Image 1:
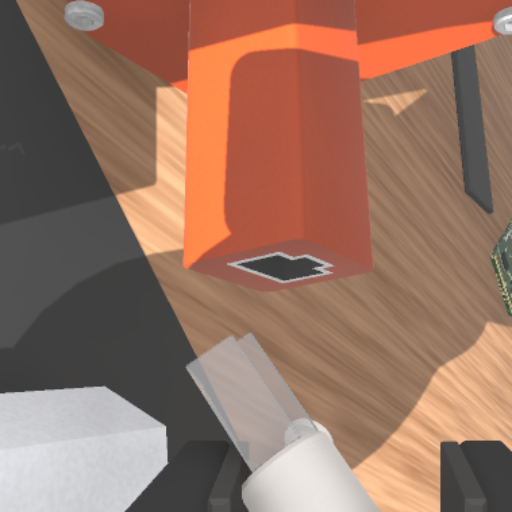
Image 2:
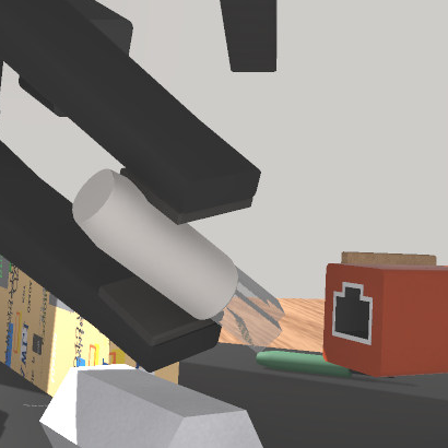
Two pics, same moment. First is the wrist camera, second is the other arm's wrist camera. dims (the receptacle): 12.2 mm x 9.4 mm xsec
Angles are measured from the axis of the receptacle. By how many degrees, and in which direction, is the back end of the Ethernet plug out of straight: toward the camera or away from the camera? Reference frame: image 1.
10°, toward the camera
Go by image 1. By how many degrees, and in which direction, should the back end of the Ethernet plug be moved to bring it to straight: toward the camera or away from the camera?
10°, away from the camera
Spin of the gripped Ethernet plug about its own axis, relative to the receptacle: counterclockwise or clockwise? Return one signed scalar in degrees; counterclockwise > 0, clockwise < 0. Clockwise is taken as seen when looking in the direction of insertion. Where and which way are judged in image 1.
-30
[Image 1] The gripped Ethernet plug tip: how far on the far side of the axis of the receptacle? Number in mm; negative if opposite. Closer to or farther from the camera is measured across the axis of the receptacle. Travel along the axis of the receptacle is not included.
-7
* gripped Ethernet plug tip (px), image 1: (216, 361)
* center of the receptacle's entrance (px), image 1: (281, 268)
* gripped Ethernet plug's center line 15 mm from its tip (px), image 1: (282, 462)
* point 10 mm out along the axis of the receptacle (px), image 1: (283, 337)
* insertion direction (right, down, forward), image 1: [-0.05, -0.93, 0.36]
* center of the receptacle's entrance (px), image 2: (351, 317)
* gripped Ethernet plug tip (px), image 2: (262, 325)
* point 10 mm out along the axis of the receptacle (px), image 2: (308, 317)
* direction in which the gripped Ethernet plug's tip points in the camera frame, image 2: [0.62, 0.59, 0.52]
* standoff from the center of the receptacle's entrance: 14 mm
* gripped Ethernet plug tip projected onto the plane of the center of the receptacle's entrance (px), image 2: (322, 324)
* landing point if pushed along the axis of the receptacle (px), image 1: (217, 255)
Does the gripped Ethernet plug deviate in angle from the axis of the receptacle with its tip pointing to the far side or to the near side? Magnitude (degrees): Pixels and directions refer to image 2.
17° to the far side
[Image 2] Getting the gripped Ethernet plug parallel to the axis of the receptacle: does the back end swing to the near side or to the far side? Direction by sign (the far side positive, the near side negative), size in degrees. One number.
+17
